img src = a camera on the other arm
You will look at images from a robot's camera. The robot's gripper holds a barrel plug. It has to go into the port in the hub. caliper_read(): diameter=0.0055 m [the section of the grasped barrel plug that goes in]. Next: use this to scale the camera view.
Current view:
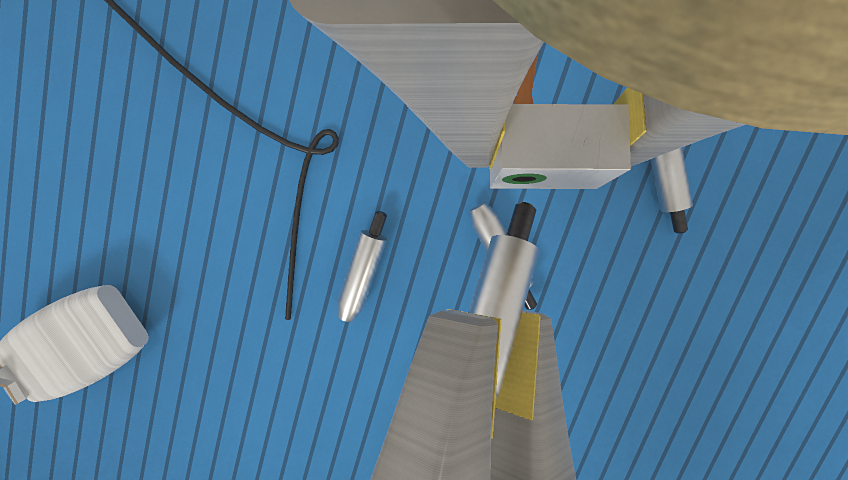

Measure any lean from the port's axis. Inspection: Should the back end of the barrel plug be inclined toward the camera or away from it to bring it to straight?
The back end should be inclined 13° away from the camera.
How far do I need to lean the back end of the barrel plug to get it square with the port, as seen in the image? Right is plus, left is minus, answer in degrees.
16°
